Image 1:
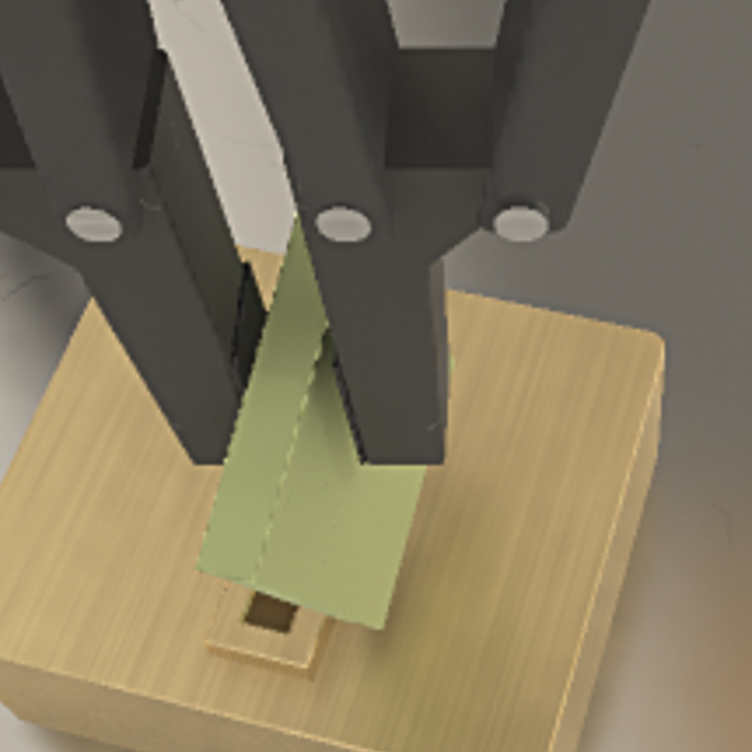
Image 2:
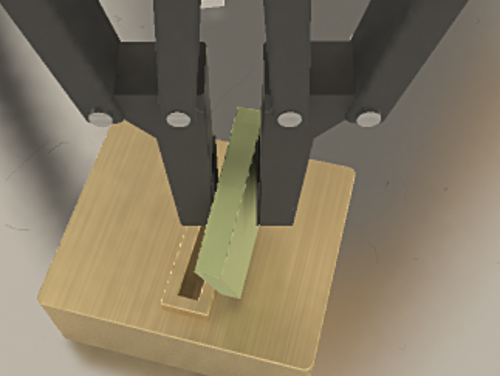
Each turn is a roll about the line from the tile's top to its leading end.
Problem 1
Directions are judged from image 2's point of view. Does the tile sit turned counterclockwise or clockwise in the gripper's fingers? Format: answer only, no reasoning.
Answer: Clockwise

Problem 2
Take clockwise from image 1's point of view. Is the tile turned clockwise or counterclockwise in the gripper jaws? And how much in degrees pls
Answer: Clockwise, 14°

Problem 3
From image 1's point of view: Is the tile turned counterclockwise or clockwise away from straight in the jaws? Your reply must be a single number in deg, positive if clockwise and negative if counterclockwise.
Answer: 14
